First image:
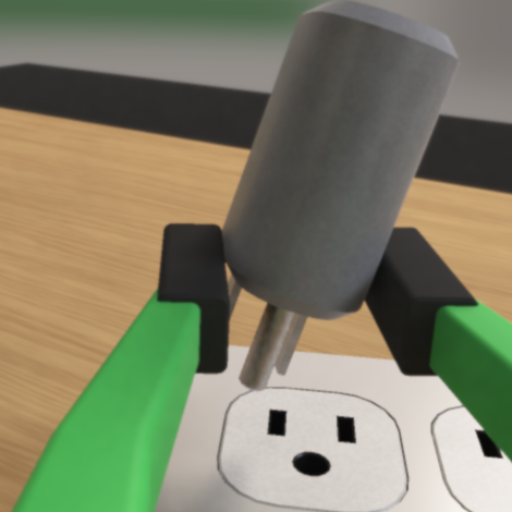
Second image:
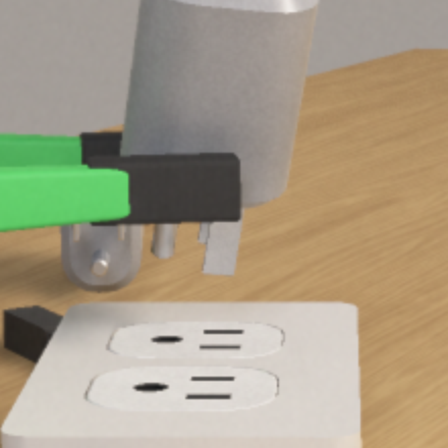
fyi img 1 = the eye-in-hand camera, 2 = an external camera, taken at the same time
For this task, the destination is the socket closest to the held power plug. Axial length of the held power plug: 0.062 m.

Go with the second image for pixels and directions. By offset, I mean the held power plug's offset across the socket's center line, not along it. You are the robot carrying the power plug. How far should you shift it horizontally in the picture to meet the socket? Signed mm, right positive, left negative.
+0.9 mm
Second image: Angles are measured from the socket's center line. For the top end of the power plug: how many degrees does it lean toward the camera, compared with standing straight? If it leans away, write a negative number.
+17°
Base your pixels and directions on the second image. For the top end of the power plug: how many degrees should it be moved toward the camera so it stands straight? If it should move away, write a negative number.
-17°
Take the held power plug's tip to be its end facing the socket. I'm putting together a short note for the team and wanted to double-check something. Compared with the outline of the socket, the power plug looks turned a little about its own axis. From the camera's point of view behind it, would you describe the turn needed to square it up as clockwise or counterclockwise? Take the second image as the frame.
Clockwise
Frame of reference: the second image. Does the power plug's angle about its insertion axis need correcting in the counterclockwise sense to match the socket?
No.
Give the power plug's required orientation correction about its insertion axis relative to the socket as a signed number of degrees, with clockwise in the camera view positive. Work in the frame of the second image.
9°
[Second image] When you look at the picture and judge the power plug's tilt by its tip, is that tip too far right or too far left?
The tip is too far left.
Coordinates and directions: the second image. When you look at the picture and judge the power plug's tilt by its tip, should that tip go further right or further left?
The tip should go further right.
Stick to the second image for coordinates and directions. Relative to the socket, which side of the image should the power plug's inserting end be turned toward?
Right
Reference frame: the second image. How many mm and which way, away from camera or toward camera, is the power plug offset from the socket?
12.0 mm away from the camera.
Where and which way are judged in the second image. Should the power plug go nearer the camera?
Yes
